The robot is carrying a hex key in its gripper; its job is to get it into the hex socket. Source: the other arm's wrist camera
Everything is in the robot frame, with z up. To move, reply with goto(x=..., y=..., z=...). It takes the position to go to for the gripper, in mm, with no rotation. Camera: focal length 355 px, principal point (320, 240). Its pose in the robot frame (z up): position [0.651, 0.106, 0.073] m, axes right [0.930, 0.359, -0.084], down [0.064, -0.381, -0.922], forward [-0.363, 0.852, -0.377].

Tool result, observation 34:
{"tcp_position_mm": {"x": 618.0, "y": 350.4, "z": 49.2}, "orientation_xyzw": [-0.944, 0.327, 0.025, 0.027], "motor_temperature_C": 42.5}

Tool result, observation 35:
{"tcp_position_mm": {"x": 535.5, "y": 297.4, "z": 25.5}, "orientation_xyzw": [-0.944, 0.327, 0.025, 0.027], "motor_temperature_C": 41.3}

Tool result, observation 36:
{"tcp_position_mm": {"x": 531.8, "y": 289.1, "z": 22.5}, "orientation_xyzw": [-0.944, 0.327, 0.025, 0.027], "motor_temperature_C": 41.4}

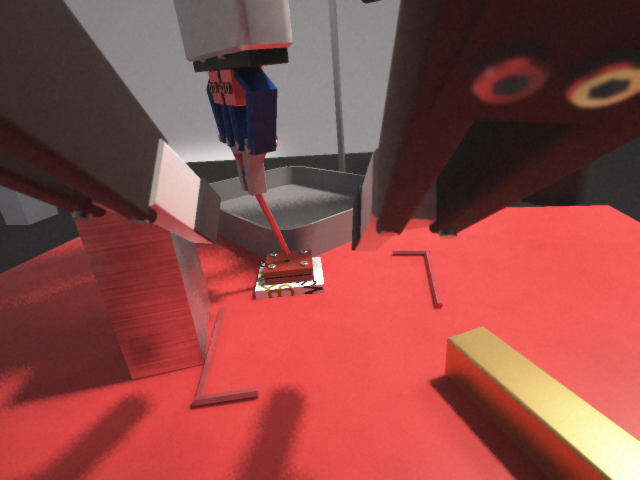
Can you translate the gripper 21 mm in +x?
goto(x=552.8, y=289.1, z=22.5)

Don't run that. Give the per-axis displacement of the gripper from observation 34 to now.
{"x": -86.2, "y": -61.3, "z": -26.7}
